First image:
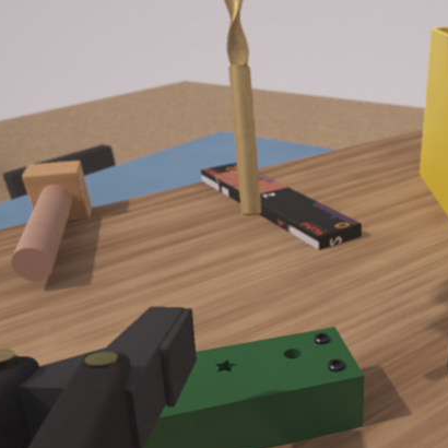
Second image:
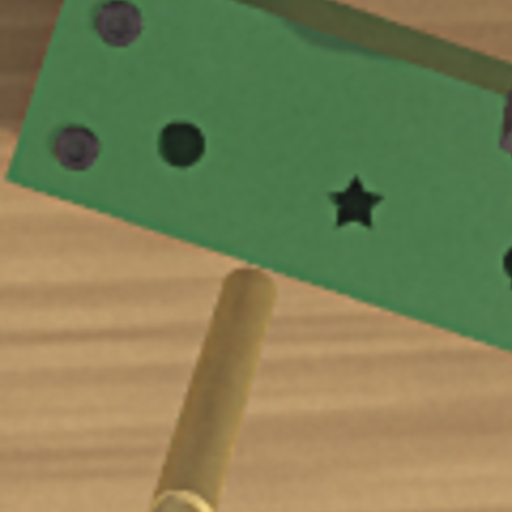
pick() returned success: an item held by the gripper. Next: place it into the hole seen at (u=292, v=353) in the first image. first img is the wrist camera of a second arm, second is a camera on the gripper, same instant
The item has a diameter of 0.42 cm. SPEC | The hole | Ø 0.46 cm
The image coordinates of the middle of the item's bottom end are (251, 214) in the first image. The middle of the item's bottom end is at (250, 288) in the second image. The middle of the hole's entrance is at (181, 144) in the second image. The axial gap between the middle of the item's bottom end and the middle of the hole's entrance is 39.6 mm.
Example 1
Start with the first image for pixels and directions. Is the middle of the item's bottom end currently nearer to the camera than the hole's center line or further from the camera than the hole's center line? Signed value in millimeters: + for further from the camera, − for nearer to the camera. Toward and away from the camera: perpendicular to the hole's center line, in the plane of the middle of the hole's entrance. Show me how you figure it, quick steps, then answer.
The first image: leading end at (251, 214), hole at (292, 353)
The second image: leading end at (250, 288), hole at (181, 144)
Let g be the gap along the axis, d the offset away from the first image's camera, and s the offset to the right in the first image
s ≈ -6.9 mm
In the first image it looks 30.2 mm out along the axis: 0.82 g + 0.58 d + 0.02 s = 30.2
In the second image it looks 9.3 mm out along the axis: 0.27 g + 0.92 d - 0.27 s = 9.3
Solving: g = 39.5 mm, d = -3.5 mm
Final answer: -3.5
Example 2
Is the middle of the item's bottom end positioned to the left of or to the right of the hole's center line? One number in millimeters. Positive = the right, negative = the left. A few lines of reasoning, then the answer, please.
Leading end at (251, 214), hole at (292, 353)
Gap along the axis ≈ 39.6 mm
Pushed straight in, it lands at (266, 364)
Its miss has a component of 26.8 px to the left
Scale that way ≈ 3.9 px/mm
Offset = 26.8 / 3.9 = 6.9 mm
Final answer: -6.9
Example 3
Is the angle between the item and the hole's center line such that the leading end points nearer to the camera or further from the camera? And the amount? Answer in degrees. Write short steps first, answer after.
If it were straight, the item would be seen about 69° from end-on
It's seen about 83° from end-on
Its tail end leans 83 - 69 = 14° further from the camera, so its leading end points nearer to the camera
Final answer: nearer, 14 deg
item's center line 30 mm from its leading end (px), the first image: (238, 56)
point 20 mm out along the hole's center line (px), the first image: (288, 285)
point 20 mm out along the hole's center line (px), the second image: (166, 207)
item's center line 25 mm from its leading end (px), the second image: (189, 488)
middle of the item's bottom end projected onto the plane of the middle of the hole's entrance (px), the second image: (263, 148)
